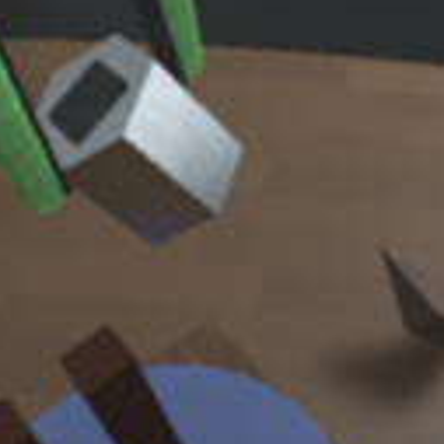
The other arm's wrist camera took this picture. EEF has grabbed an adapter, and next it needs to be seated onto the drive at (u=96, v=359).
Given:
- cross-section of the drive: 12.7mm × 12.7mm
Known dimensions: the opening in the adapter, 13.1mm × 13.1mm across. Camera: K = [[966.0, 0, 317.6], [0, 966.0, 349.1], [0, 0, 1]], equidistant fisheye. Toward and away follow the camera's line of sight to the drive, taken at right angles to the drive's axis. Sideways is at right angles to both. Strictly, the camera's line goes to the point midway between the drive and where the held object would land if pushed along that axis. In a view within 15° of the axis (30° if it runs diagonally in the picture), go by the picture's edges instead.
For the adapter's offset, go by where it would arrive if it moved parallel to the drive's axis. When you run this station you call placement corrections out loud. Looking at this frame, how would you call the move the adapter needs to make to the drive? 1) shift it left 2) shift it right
1
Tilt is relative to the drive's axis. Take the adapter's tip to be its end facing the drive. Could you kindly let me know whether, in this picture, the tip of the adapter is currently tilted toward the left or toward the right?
The tip is tilted toward the right.
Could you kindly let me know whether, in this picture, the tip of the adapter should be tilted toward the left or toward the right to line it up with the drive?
The tip should be tilted toward the left.
